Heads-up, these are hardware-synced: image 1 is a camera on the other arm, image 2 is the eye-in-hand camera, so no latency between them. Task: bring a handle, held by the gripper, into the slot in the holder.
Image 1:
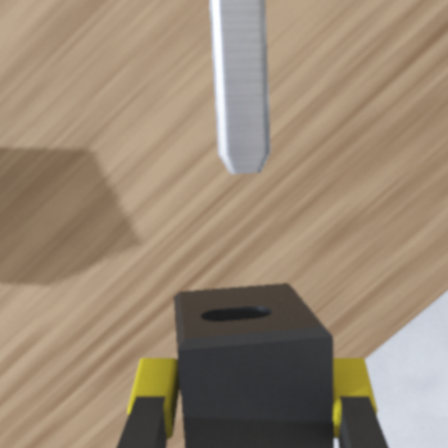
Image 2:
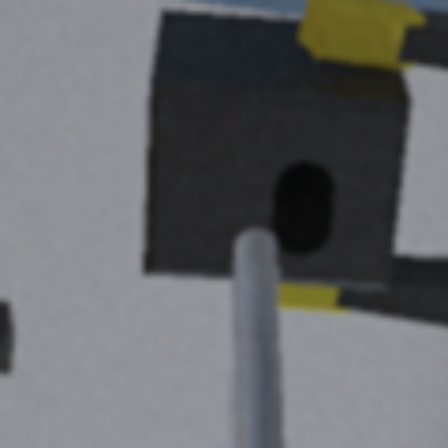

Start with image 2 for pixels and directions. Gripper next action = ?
Shift the handle 6.9 mm to the right and 5.1 mm further from the camera. Then push it straight in.
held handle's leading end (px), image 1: (245, 172)
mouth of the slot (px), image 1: (236, 313)
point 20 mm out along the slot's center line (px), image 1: (231, 216)
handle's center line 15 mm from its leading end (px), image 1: (242, 96)
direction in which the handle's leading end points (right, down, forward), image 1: [0.04, 0.97, 0.26]
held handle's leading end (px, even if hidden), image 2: (253, 256)
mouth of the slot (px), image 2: (302, 209)
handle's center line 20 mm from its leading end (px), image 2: (254, 325)
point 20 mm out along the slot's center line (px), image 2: (307, 266)
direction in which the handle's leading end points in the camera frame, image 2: [-0.03, -0.50, 0.87]
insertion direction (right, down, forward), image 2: [-0.03, -0.50, 0.87]
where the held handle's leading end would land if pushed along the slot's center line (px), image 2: (252, 178)
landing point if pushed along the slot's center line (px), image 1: (251, 302)

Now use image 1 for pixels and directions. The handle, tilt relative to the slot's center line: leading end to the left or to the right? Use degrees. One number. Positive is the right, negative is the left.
0

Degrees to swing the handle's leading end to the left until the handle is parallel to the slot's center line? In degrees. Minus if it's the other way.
0

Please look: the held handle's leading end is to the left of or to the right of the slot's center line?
right

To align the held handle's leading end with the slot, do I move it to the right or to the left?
left
